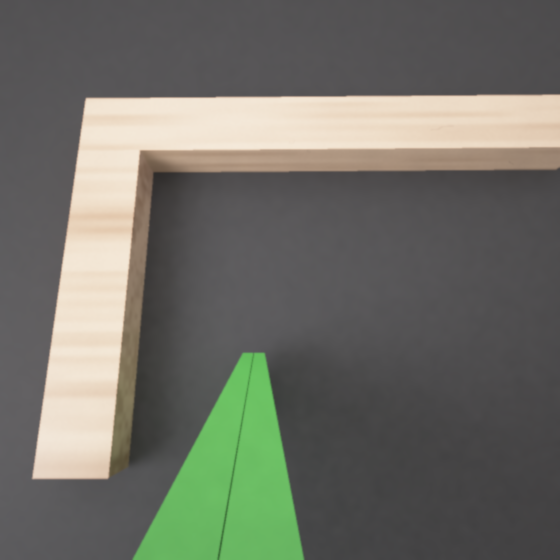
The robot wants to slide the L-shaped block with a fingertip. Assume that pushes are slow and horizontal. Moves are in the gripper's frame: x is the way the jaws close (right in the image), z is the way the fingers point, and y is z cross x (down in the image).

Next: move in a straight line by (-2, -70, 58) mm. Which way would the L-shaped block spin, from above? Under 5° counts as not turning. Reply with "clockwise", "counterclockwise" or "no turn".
no turn
